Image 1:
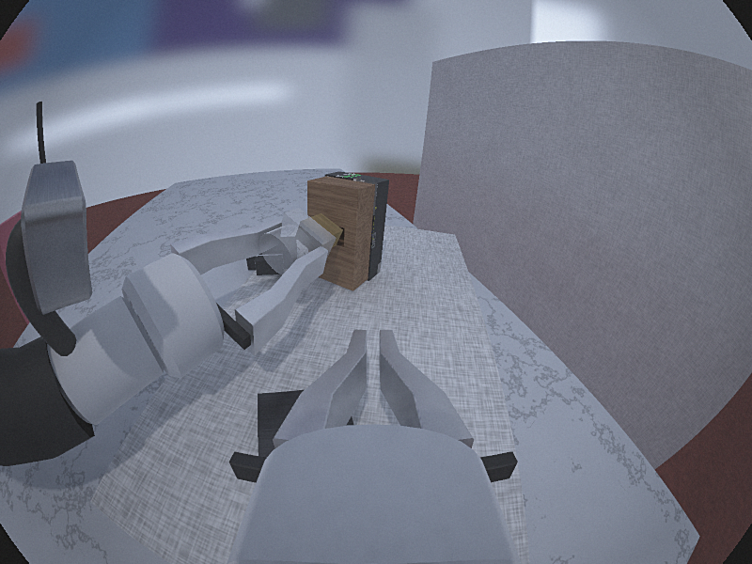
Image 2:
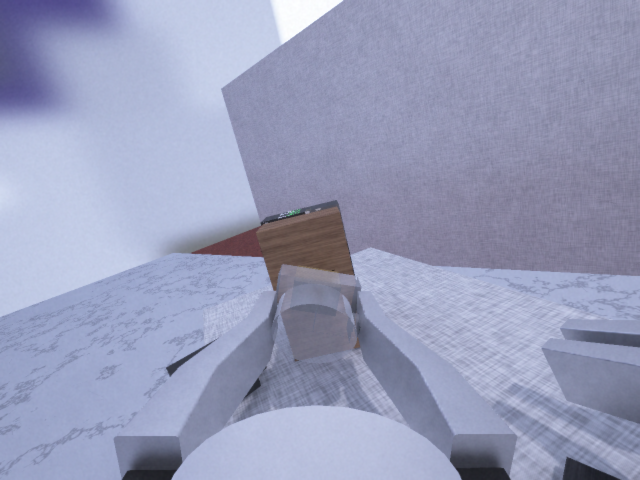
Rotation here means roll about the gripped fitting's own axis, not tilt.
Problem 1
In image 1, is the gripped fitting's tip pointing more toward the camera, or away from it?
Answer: away
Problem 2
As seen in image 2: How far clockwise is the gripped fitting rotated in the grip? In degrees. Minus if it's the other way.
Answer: +10
